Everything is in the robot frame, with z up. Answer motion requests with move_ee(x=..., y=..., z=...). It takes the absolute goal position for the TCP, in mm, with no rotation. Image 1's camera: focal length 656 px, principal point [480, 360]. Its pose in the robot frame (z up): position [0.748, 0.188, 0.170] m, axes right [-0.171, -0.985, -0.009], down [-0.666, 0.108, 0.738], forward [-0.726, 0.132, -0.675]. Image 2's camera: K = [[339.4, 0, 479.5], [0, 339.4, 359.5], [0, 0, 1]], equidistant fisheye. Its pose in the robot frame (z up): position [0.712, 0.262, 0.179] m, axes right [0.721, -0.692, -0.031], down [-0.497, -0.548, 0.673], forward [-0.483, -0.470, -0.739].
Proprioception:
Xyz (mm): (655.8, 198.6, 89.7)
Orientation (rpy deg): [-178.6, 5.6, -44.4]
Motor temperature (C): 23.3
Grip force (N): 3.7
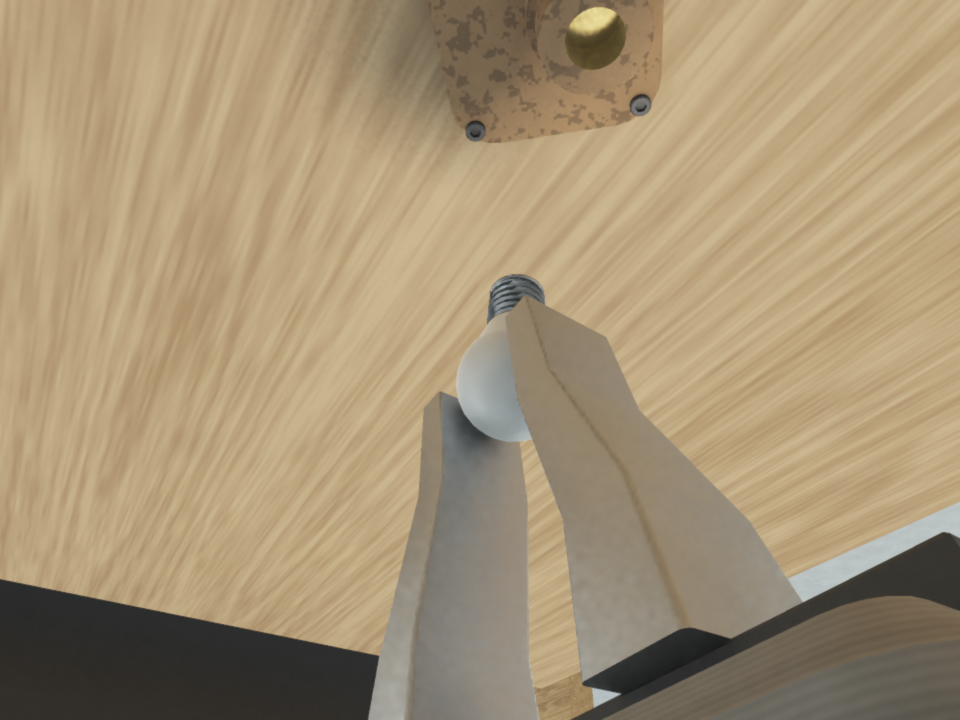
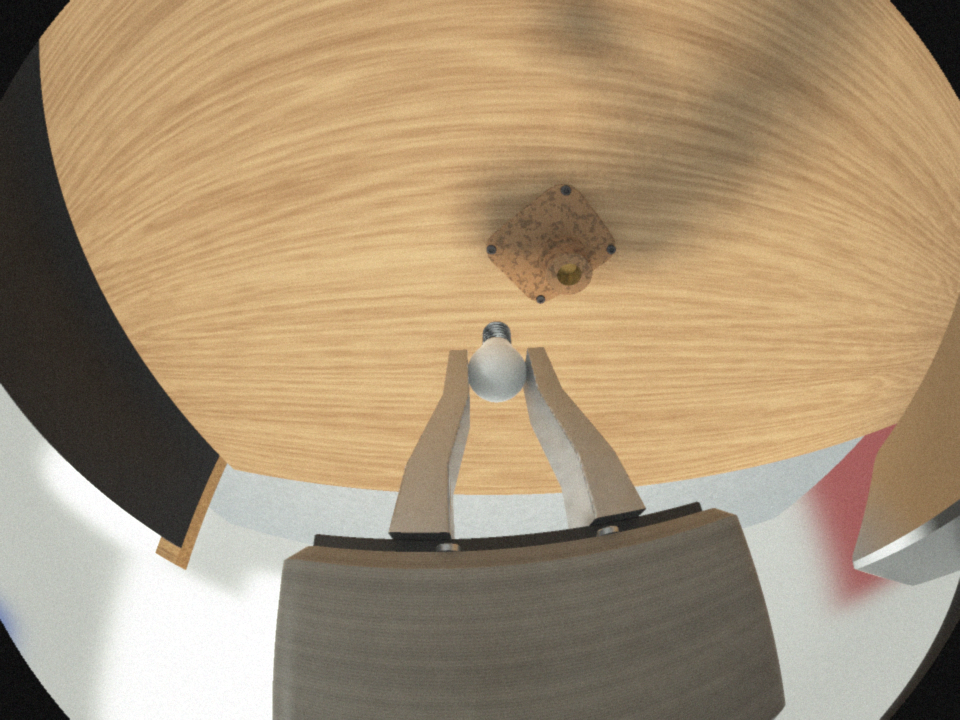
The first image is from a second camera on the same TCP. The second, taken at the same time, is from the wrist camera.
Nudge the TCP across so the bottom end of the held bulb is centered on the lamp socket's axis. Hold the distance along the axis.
move_ee(x=687.2, y=176.1, z=89.7)
